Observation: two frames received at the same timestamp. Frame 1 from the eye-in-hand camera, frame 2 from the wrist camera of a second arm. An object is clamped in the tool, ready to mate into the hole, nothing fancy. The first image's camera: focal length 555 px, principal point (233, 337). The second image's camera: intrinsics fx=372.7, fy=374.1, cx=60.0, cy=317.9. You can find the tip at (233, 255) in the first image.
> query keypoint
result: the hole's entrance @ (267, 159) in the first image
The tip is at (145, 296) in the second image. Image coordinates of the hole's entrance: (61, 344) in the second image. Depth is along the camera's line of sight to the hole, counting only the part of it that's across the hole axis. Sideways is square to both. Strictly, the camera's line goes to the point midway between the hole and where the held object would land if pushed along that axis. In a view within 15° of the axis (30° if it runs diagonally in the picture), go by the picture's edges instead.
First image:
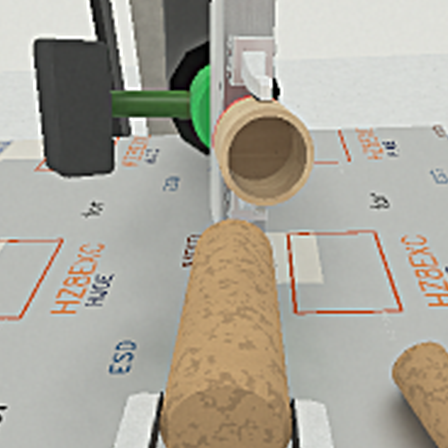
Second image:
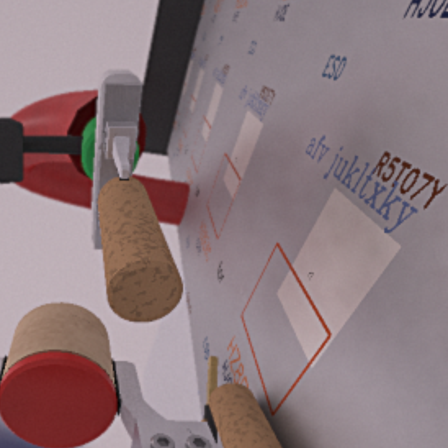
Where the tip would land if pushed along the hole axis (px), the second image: (152, 316)

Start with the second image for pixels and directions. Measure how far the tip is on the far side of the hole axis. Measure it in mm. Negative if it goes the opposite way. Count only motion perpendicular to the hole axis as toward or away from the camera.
-7.2

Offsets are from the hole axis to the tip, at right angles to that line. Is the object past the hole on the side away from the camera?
No
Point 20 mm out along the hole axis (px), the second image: (63, 315)
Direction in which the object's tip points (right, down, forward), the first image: [0.02, -0.51, 0.86]

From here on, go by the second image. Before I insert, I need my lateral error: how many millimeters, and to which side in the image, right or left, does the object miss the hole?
31.5 mm, right

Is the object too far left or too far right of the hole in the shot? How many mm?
Right, 31.5 mm
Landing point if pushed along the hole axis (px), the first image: (229, 240)

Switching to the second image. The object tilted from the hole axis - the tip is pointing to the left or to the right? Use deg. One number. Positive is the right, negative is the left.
-1
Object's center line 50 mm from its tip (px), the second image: (130, 235)

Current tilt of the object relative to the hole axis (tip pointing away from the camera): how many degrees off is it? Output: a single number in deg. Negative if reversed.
7
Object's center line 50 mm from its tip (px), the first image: (230, 325)
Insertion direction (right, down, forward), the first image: [-0.11, -0.51, 0.85]

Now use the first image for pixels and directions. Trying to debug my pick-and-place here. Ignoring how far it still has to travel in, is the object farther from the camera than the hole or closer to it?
Farther

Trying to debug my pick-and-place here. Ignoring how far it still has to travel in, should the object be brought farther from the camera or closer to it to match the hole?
Closer

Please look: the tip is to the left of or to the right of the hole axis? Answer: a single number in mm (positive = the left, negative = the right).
24.3
